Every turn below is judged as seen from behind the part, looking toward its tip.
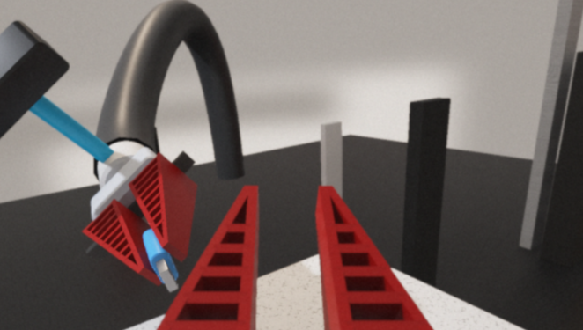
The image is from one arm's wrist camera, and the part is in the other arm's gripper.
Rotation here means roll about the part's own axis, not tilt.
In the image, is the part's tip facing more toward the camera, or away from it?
toward

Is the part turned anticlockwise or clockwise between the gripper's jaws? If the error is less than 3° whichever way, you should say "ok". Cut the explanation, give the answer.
anticlockwise
